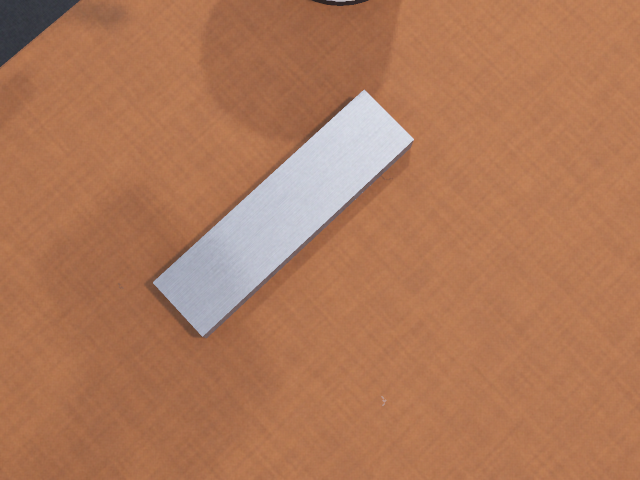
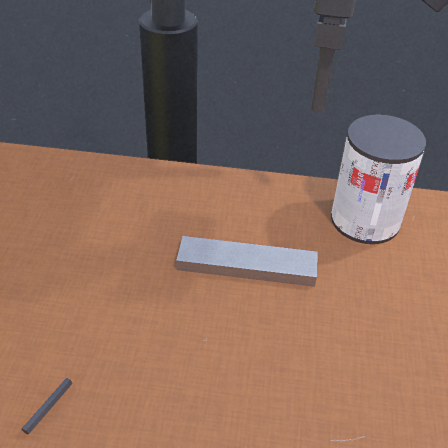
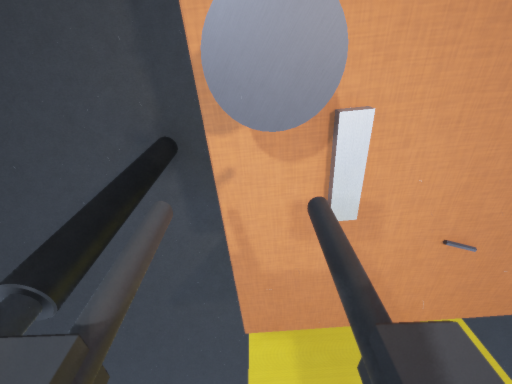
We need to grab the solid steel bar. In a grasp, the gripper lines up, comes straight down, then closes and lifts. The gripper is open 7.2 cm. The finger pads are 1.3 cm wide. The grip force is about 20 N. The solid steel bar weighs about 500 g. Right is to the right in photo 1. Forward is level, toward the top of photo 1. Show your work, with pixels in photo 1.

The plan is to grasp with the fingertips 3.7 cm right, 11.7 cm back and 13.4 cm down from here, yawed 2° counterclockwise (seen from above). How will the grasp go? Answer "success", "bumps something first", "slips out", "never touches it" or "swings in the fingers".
Open fingertips: [233, 157] and [332, 269]
Their height above the table: 0.8 cm
Way in: clear.
The fingers overlap it by 0.6 cm from their tips.
Width at the pads: 3.4 cm
Once gripped, the pads press on it head-on.
Weight: about 500 g
Center of mass: [286, 212], 0.1 cm horizontally from the middle of where it's gripped
The pads can hold that.
Answer: success
